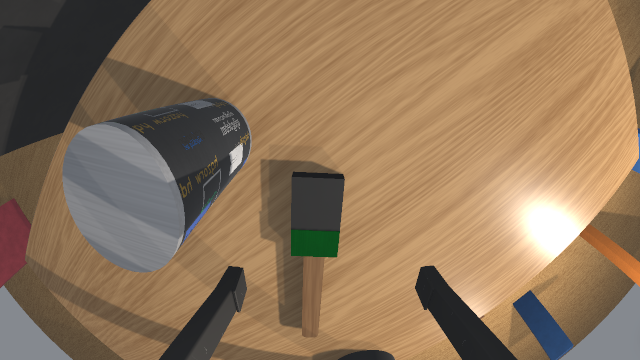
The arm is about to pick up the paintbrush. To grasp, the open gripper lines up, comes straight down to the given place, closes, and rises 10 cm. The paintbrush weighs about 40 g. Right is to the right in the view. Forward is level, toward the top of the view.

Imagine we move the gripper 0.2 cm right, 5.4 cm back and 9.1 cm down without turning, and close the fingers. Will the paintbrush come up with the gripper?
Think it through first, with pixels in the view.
Open fingertips: (278, 257) and (377, 257)
Their height above the table: 0.7 cm
Way in: clear.
The fingers overlap it by 0.6 cm from their tips.
Width at the pads: 3.0 cm
Once gripped, the pads press on it about 5° from head-on.
Weight: about 40 g
Center of mass: (313, 258), 0.3 cm horizontally from the middle of where it's gripped
The pads can hold that.
Answer: Yes
